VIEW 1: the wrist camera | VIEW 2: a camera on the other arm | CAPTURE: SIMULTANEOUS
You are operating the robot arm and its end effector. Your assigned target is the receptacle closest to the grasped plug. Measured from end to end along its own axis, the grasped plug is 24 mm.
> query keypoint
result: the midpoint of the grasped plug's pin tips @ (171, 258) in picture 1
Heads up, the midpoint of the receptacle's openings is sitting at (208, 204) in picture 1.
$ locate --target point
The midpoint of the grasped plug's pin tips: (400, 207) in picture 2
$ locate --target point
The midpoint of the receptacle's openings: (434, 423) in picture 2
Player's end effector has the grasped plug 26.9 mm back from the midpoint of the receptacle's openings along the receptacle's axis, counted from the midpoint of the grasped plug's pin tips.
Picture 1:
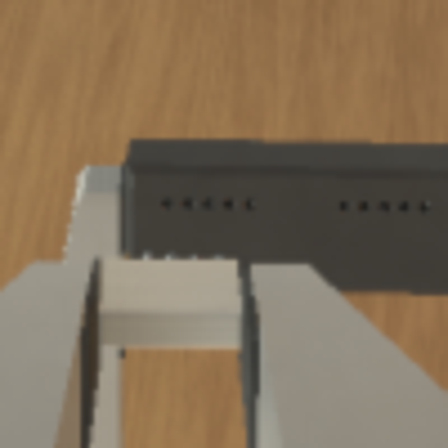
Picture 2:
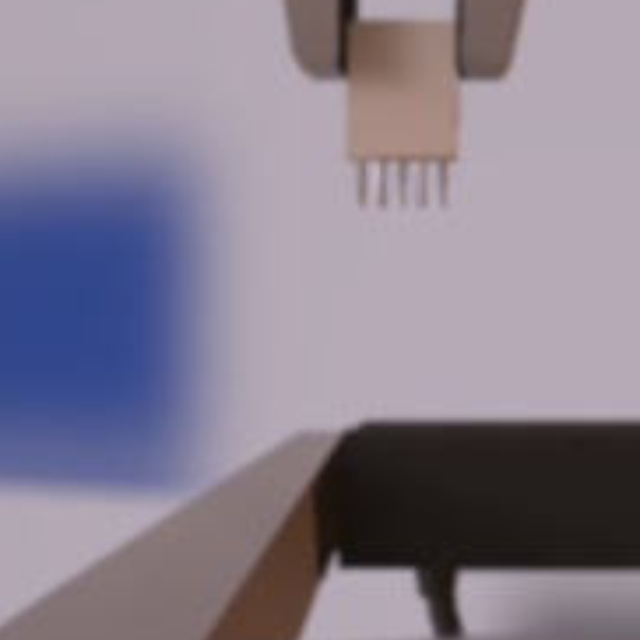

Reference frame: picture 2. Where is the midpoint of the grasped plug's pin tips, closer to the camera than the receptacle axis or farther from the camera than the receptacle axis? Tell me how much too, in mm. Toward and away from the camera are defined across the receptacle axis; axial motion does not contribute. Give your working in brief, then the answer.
Picture 2: leading end at (400, 207), receptacle at (434, 423)
Picture 1: leading end at (171, 258), receptacle at (208, 204)
Let g be the gap along the axis, d the offset away from picture 2's camera, and s the offset to the right in picture 2
s ≈ -4.2 mm
In picture 2 it looks 26.9 mm out along the axis: 0.99 g + 0.11 d = 26.9
In picture 1 it looks 5.8 mm out along the axis: 0.26 g - 0.96 d - 0.06 s = 5.8
Solving: g = 27.0 mm, d = 1.5 mm
Final answer: Farther, 1.5 mm
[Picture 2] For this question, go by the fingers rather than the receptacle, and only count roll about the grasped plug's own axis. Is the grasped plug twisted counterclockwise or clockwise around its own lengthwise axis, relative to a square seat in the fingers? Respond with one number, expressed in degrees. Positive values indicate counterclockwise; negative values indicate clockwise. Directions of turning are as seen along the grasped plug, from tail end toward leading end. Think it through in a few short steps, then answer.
Across its leading end, its midline runs from (356, 207) to (445, 207)
Square in the fingers, that would run from (356, 207) to (445, 207)
So it's rolled about 0°
Final answer: 0
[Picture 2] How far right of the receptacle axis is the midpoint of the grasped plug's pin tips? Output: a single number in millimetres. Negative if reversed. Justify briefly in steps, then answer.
Leading end at (400, 207), receptacle at (434, 423)
Gap along the axis ≈ 26.9 mm
Pushed straight in, it lands at (401, 422)
Its miss has a component of 33.2 px left
Scale that way ≈ 7.97 px/mm
Offset = 33.2 / 7.97 = 4.2 mm
Final answer: -4.2
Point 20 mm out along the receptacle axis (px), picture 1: (210, 249)
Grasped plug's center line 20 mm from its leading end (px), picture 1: (170, 317)
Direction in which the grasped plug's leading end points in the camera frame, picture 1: [0.00, -0.27, 0.96]
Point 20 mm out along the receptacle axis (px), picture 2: (434, 263)
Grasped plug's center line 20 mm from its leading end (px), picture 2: (404, 50)
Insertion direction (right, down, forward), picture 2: [0.00, 0.99, 0.10]
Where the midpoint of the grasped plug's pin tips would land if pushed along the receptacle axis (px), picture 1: (174, 196)
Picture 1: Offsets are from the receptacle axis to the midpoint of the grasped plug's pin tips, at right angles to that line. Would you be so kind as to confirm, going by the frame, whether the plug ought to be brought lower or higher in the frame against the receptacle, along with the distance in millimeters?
Lower, 1.0 mm
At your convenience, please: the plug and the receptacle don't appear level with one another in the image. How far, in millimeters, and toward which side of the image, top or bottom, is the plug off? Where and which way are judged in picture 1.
Toward the top, 1.0 mm
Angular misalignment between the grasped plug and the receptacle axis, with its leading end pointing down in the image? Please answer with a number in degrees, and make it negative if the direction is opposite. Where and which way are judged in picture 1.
0
